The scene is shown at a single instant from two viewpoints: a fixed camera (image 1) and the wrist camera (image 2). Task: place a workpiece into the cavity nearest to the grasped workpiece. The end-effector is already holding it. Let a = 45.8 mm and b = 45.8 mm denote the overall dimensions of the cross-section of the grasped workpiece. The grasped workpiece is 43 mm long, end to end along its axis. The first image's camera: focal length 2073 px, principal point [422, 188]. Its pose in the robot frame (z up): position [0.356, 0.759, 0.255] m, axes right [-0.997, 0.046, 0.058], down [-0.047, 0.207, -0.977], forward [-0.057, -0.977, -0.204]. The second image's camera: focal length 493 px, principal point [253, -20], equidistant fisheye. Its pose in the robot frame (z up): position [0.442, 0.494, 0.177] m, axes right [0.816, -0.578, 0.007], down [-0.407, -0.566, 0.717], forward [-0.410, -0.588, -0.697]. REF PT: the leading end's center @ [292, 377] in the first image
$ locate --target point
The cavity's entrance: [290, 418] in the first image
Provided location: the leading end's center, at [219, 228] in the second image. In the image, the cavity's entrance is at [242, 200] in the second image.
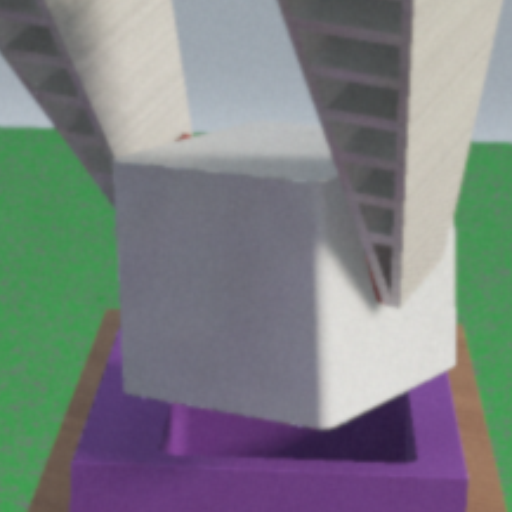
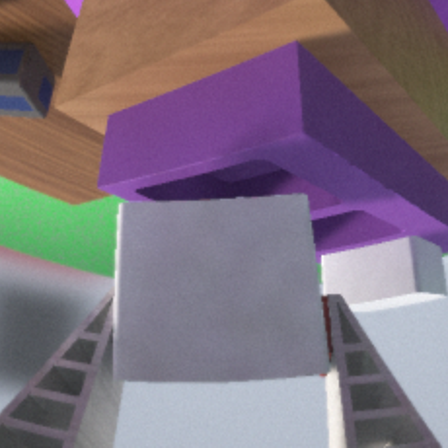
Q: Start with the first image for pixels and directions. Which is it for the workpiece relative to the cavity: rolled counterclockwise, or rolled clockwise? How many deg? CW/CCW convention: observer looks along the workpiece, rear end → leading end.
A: 34° clockwise

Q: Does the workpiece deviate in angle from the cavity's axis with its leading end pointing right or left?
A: Right

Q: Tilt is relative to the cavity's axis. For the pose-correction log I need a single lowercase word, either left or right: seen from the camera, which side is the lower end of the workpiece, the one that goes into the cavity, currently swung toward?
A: right

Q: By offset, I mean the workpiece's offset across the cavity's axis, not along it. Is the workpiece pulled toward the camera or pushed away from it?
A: pulled

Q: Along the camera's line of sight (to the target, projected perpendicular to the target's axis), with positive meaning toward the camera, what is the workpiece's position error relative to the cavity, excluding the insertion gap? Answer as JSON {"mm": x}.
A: {"mm": 10.3}
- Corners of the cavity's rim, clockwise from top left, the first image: [176, 376], [408, 386], [418, 464], [157, 454]
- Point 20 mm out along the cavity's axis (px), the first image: [295, 317]
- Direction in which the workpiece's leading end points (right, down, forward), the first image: [0.02, 0.98, 0.20]
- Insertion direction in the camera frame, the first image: [-0.06, 0.98, 0.20]
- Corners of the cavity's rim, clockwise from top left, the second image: [130, 190], [262, 157], [347, 202], [228, 228]
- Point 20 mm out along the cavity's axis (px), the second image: [241, 264]
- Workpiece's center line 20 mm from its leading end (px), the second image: [222, 297]
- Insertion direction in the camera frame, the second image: [-0.01, -0.72, 0.70]
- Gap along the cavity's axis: 11.3 mm
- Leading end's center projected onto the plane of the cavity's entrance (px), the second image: [220, 190]
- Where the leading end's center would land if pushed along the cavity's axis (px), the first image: [289, 435]

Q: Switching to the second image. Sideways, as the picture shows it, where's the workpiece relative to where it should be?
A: Too far left

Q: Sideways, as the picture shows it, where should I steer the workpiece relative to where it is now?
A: Further right
